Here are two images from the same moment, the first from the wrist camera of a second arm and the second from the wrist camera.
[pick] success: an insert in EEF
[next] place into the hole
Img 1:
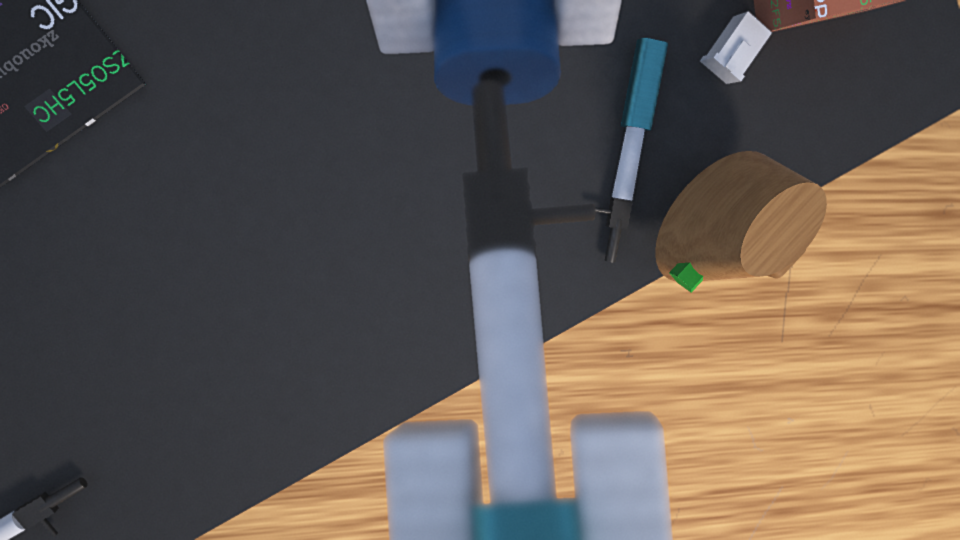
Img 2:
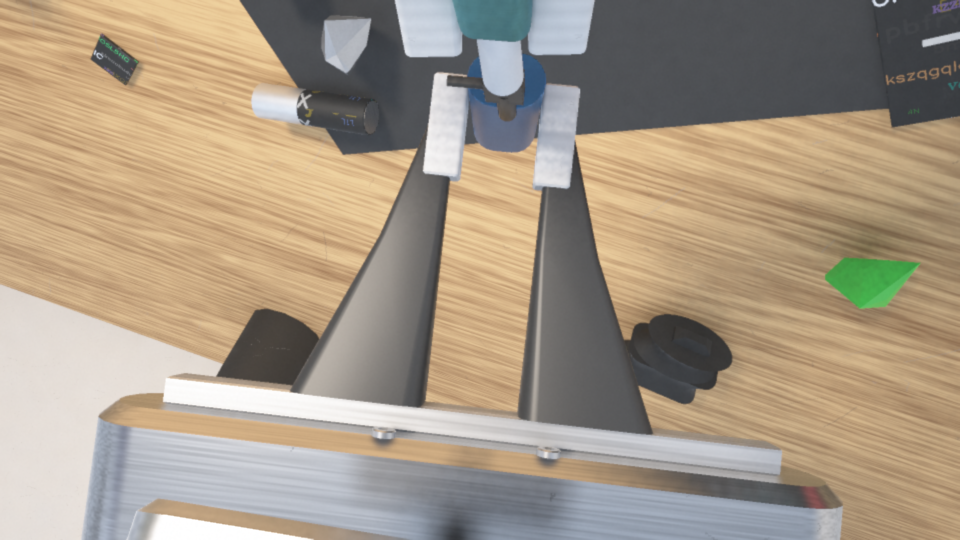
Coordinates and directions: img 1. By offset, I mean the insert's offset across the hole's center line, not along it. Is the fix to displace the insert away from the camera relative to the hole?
Yes

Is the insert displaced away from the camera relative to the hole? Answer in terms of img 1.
No

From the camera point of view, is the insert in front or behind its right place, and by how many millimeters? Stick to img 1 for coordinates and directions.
In front, 9.5 mm

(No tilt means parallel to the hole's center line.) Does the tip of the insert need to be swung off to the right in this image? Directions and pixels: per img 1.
Yes.

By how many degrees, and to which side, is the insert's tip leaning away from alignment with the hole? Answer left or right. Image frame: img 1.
3 degrees, left

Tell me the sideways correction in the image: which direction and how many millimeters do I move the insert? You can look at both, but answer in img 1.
Right, 1.0 mm

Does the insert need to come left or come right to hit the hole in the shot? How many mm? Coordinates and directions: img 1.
Right, 1.0 mm

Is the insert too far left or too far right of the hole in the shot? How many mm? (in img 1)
Left, 1.0 mm
